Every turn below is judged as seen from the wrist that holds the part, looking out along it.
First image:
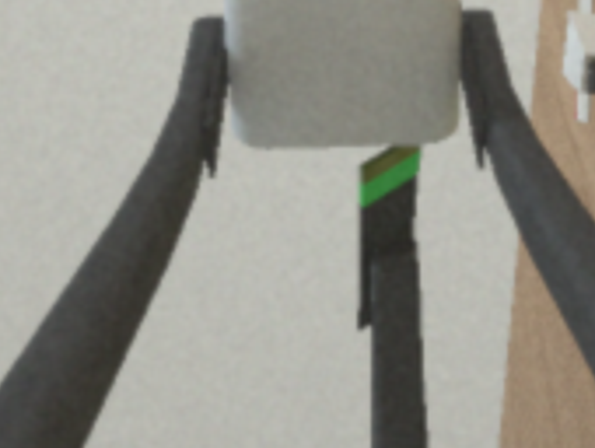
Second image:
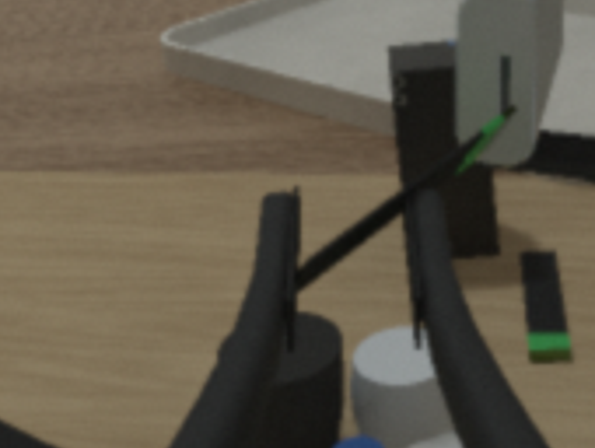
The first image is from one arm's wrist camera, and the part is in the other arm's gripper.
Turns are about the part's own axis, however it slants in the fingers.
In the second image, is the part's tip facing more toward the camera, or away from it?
Away
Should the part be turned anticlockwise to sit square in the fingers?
Yes
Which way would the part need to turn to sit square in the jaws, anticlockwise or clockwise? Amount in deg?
32° anticlockwise
